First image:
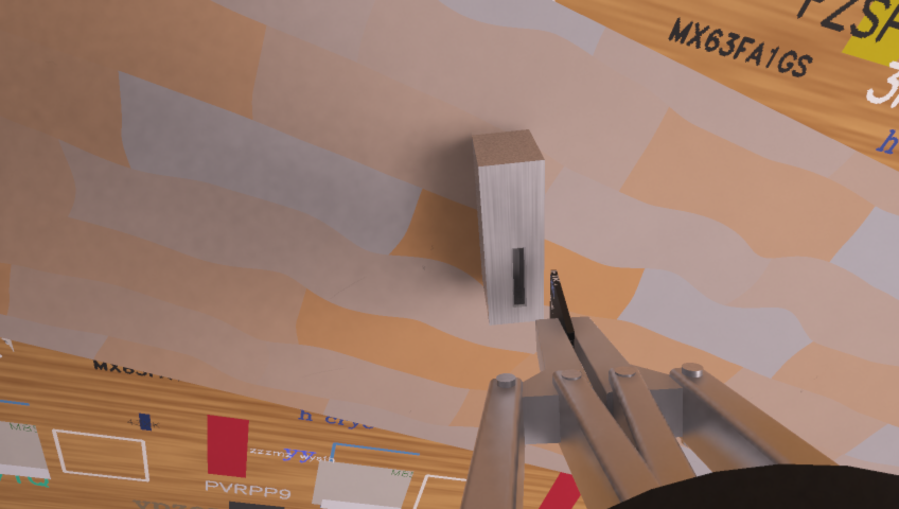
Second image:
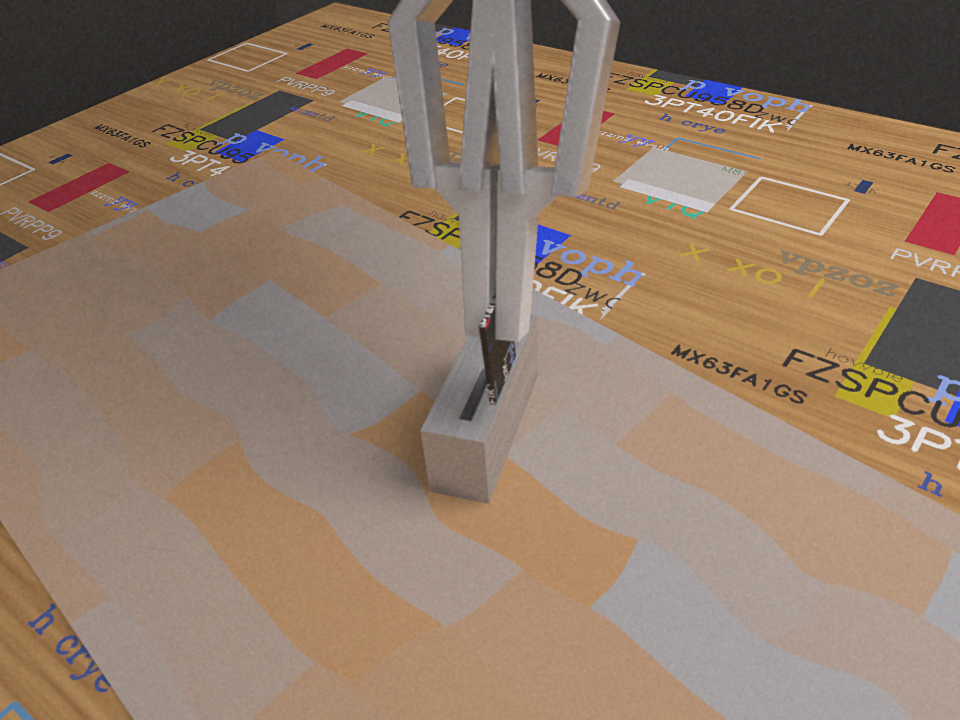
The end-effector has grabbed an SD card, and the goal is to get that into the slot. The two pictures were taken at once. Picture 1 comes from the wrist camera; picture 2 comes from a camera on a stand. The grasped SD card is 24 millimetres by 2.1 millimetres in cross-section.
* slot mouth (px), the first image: [519, 278]
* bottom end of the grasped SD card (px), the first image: [552, 296]
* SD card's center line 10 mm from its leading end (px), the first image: [557, 314]
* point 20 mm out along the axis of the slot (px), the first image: [527, 312]
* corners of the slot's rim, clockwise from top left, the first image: [512, 249], [524, 248], [525, 305], [514, 306]
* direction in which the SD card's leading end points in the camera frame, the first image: [0.01, -0.55, 0.83]
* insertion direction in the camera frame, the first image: [-0.03, -0.54, 0.84]
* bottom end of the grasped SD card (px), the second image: [503, 379]
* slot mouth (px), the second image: [476, 392]
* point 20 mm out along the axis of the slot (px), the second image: [472, 347]
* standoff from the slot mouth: 10.0 mm
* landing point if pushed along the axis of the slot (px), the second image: [504, 402]
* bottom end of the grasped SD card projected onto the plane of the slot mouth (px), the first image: [547, 280]
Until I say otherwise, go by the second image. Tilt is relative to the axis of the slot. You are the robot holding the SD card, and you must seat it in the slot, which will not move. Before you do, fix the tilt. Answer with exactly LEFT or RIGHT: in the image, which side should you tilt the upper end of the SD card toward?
RIGHT
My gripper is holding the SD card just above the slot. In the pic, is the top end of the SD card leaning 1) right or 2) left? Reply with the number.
2
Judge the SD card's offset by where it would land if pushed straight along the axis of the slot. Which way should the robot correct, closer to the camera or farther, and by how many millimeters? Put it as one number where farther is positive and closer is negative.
+5.6 mm
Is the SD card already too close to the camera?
Yes
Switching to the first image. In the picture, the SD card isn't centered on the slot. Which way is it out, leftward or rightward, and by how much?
Rightward, 9.9 mm
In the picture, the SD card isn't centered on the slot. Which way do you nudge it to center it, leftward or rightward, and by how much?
Leftward, 9.9 mm
